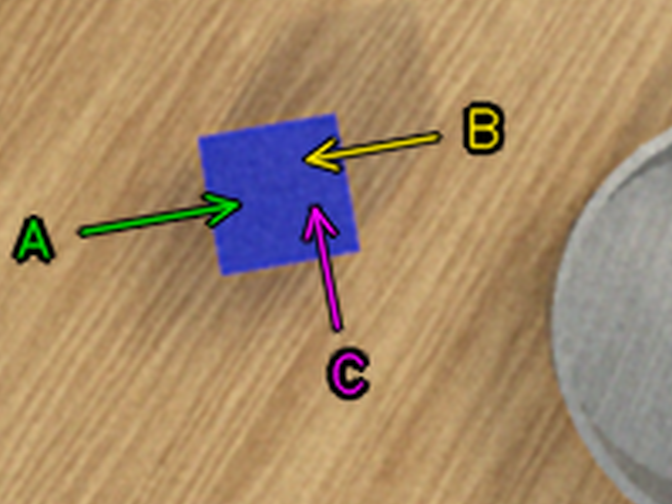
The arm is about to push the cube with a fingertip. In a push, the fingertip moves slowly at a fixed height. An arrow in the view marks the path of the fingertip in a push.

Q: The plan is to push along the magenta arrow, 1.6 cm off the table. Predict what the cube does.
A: It slides, and turns counterclockwise by about 20° (seen from above).
